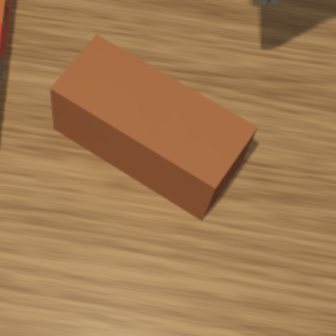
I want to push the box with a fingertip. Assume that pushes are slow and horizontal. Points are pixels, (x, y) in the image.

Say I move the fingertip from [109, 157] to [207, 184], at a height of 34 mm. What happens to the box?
It slides, and turns counterclockwise by about 10° (seen from above).
